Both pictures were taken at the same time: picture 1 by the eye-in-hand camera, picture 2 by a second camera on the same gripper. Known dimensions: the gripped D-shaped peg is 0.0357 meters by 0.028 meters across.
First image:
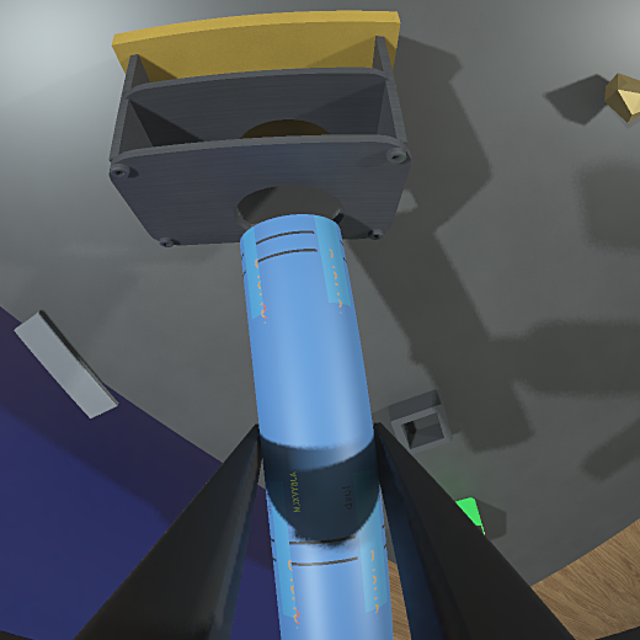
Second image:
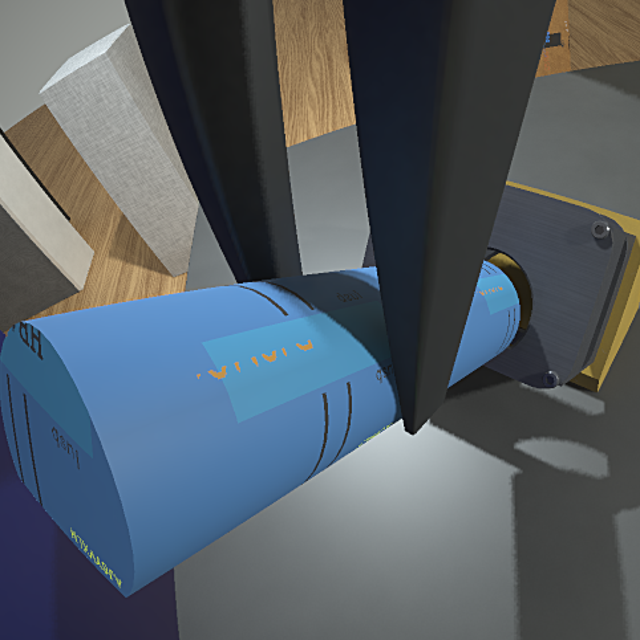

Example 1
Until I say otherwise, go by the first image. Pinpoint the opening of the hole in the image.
(289, 214)

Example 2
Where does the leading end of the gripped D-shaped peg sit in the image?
(290, 239)

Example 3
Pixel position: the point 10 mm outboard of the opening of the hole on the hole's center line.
(289, 239)

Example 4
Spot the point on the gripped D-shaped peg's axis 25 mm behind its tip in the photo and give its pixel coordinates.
(300, 306)

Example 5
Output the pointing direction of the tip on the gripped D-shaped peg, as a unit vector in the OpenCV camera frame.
[-0.10, -0.96, 0.27]

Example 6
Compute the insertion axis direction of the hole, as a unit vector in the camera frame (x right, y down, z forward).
[0.01, -0.97, 0.25]

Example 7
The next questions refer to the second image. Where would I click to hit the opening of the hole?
(481, 302)

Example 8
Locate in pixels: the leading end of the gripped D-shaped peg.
(469, 310)

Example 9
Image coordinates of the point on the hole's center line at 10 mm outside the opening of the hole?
(468, 304)

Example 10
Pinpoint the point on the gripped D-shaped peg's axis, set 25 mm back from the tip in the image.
(438, 321)

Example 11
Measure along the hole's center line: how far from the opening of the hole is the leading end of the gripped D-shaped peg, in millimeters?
8.8 mm

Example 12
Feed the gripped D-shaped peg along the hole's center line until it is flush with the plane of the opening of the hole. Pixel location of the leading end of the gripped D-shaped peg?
(480, 308)

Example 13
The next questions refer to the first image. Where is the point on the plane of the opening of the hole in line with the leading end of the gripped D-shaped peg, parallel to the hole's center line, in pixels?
(289, 217)

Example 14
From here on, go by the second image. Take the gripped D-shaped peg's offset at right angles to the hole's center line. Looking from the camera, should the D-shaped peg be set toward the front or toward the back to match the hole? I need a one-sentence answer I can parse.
It should be set toward the front.

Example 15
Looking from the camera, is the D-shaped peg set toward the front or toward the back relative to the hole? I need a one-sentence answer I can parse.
It is set toward the back.

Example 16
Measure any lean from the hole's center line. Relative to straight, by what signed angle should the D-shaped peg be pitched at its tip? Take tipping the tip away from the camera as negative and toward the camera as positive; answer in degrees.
+6°

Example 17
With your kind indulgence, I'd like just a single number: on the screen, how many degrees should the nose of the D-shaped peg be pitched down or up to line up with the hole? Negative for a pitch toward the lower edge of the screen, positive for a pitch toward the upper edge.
-3°

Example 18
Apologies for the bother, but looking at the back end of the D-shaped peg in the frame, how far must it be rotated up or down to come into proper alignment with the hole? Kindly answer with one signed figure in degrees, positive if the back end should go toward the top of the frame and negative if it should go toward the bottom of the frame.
+3°
